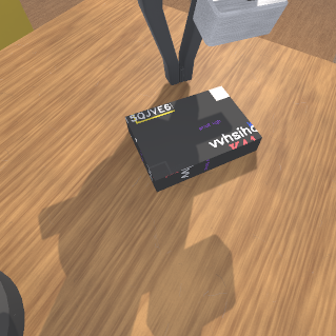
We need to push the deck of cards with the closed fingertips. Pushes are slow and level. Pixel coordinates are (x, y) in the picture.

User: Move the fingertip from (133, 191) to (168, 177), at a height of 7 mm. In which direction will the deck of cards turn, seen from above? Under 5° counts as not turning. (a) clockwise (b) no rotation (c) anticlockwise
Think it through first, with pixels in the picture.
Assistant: In the picture, it goes mostly right.
The center of mass is at (192, 133).
The push's line passes below the center of mass.
Pushing right, below the center of mass, turns it counterclockwise.
Answer: c
